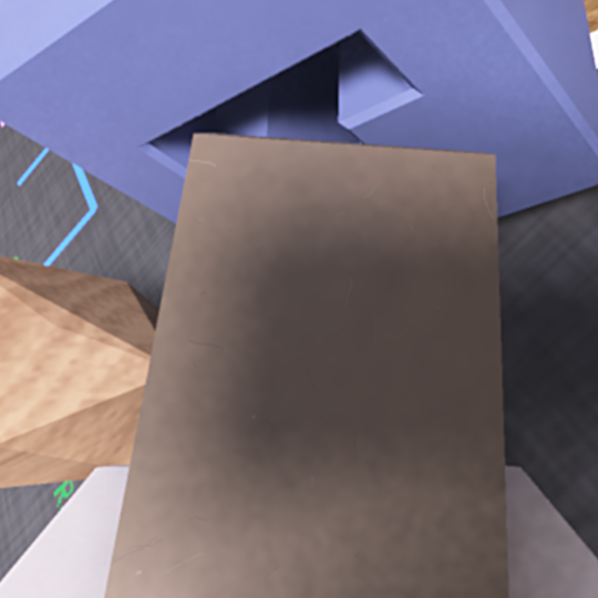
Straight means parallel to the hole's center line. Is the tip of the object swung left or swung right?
It's swung right.
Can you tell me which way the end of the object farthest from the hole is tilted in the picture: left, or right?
Left
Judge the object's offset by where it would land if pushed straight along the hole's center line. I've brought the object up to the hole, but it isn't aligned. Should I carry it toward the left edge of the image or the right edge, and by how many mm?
The left edge, 1.9 mm
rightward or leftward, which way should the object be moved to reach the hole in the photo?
leftward
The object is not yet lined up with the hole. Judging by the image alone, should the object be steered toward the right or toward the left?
Toward the left
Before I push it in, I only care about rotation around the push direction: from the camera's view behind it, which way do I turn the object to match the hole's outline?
Counterclockwise
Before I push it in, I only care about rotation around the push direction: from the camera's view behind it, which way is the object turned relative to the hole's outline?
Clockwise
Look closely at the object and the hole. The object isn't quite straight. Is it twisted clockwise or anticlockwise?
clockwise
